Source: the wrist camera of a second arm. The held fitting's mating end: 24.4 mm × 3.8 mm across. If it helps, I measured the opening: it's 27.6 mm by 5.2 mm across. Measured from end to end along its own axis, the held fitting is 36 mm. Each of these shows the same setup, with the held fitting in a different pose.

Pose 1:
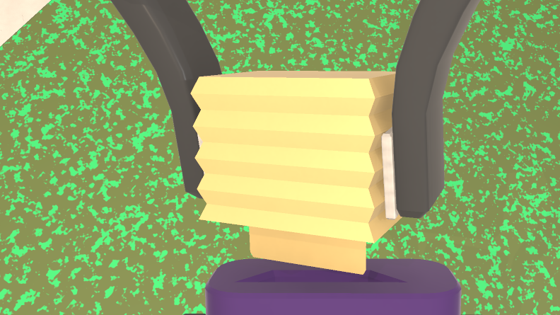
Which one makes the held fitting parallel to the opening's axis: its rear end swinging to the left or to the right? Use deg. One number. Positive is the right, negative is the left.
1

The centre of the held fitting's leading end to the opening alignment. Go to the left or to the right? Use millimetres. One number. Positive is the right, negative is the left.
2.1

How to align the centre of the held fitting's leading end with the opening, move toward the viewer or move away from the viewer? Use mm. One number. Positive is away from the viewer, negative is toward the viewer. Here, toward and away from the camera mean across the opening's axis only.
-1.5

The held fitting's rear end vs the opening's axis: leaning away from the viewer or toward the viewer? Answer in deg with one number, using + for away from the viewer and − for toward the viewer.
-4

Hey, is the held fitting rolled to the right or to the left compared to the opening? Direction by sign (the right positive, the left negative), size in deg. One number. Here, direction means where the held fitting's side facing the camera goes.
-24

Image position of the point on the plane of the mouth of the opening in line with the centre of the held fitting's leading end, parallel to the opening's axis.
x=310, y=273

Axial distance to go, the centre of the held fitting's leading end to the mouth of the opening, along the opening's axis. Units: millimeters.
2.3 mm

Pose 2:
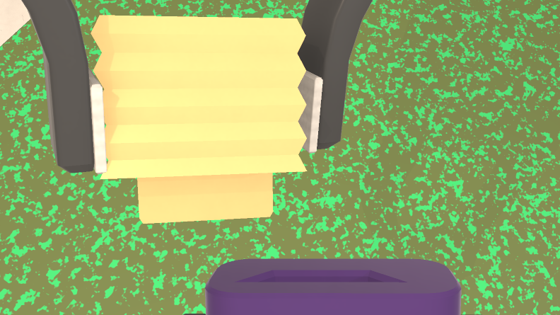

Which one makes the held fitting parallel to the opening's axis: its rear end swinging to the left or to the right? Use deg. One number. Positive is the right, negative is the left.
0

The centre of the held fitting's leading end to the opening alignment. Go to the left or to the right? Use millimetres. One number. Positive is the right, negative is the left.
21.2

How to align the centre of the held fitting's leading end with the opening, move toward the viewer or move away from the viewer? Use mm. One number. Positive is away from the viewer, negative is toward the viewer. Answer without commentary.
-2.7

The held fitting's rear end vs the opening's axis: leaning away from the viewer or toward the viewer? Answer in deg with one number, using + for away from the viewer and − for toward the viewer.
0

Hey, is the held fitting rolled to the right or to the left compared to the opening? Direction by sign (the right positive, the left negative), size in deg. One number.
13

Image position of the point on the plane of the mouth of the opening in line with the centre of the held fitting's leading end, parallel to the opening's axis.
x=209, y=275

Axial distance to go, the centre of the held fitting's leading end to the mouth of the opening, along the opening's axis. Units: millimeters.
11.2 mm

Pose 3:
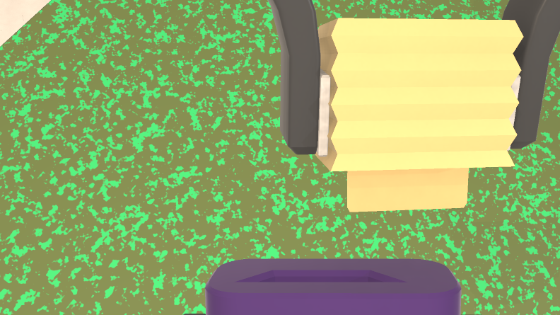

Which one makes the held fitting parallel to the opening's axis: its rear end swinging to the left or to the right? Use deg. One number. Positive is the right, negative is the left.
-1

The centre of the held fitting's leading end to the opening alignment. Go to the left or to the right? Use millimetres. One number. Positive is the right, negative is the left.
-16.2

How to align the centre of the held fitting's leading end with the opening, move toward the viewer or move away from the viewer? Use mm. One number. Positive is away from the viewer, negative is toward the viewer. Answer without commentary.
-8.5

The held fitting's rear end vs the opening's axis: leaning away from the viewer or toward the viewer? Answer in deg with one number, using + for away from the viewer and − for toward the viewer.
-2

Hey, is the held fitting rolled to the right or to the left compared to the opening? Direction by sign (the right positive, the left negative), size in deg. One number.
10

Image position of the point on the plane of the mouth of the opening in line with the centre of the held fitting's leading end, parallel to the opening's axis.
x=404, y=264

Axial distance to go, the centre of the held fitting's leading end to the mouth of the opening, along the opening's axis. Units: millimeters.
11.6 mm

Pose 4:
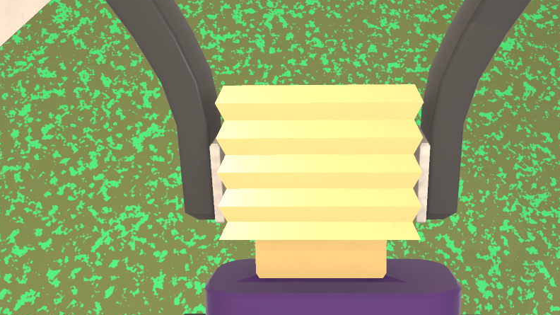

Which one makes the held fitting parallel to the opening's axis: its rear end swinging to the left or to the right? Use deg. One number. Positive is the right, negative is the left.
0

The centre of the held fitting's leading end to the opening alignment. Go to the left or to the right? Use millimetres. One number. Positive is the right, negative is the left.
0.0

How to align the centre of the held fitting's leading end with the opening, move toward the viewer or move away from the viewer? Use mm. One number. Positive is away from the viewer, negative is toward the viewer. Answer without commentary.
0.0

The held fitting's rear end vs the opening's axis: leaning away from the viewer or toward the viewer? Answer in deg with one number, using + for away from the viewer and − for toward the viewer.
0

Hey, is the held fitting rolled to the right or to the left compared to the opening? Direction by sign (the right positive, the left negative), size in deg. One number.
0

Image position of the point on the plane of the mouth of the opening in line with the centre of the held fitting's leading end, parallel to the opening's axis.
x=321, y=275

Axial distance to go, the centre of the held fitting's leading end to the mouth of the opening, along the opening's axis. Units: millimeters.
0.2 mm

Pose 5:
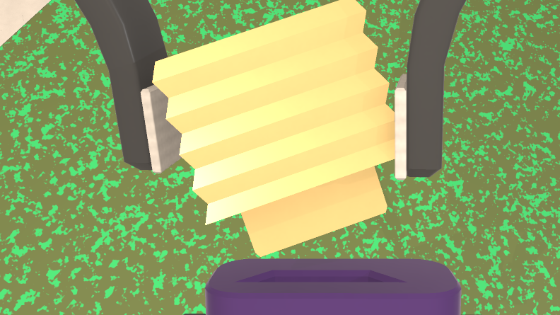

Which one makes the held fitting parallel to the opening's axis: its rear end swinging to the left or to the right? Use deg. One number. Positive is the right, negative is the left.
18

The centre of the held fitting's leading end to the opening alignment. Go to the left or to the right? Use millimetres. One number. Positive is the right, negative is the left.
-0.3

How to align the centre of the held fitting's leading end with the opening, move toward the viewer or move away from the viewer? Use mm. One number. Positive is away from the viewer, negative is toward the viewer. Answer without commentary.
6.2

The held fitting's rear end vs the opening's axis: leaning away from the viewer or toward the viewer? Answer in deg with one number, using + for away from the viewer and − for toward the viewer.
0

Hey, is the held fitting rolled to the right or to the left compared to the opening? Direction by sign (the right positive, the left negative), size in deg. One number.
7

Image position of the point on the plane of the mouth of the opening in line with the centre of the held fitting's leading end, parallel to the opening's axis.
x=322, y=286

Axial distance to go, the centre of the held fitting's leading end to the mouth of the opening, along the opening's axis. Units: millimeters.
10.0 mm

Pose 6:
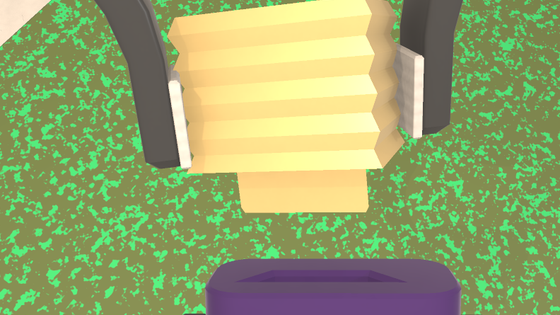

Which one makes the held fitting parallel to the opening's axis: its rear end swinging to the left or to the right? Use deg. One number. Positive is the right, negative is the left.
5

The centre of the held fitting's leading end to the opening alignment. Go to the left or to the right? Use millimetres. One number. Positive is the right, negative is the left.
2.6

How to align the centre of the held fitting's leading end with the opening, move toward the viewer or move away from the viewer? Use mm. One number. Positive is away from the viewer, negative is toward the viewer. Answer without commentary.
1.7

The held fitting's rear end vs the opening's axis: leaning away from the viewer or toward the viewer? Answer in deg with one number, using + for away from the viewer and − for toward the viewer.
-4

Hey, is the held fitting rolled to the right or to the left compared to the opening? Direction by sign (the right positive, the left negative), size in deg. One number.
-16

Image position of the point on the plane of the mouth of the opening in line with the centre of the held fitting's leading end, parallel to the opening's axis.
x=307, y=278

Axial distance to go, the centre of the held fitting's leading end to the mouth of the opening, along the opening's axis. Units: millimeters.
13.3 mm
